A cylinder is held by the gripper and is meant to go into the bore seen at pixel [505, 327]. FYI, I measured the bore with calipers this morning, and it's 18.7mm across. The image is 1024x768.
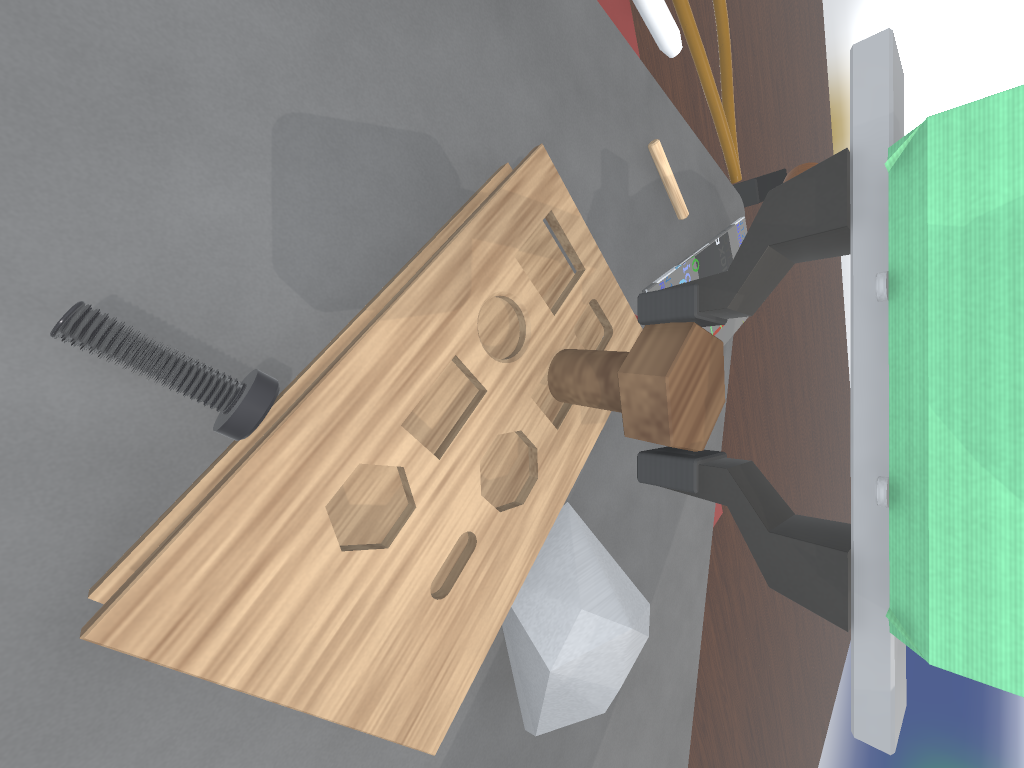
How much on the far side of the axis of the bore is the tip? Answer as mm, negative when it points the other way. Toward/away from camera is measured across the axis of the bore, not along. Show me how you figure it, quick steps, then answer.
Tip at (566, 375), bore at (505, 327)
Gap along the axis ≈ 0.9 mm
Pushed straight in, it lands at (564, 375)
Its miss has a component of 55.7 px away from the camera
Scale that way ≈ 2.24 px/mm
Offset = 55.7 / 2.24 = 24.9 mm
Final answer: 24.9
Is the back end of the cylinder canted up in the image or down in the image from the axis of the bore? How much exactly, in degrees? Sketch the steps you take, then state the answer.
Tip at (566, 375)
30 mm back along its center line: (647, 384)
If it were straight, that would be at (647, 376)
The difference has a component of 8.9 px down in the image
At about 3.56 px/mm, that's 8.9 / 3.56 = 2.5 mm
Its back end leans asin(2.5 / 30) = 5° that way, so its tip points up in the image
Final answer: Down, 5°
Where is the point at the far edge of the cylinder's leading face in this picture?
(583, 373)
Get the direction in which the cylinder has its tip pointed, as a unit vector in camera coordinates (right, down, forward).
[-0.67, -0.10, 0.74]
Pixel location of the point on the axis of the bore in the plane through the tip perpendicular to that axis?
(507, 327)
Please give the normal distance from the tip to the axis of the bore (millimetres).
29.5 mm
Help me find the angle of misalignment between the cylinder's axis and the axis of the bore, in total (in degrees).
5°
